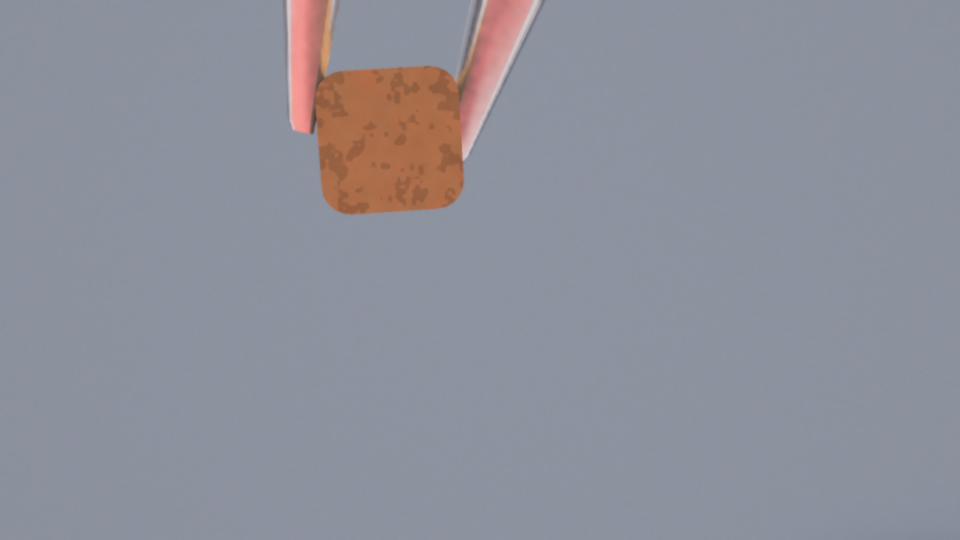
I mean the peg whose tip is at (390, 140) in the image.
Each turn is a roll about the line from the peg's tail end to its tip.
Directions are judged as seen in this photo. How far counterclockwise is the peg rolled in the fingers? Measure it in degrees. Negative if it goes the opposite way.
16
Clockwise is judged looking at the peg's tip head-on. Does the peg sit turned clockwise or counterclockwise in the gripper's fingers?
Counterclockwise
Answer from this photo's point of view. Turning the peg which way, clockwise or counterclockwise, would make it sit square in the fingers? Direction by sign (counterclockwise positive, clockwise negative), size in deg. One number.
-16
